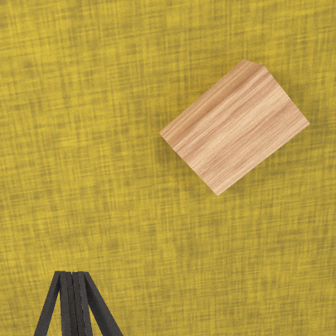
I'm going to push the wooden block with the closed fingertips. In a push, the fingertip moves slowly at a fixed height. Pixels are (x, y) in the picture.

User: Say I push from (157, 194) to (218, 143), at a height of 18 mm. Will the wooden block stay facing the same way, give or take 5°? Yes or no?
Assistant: Yes
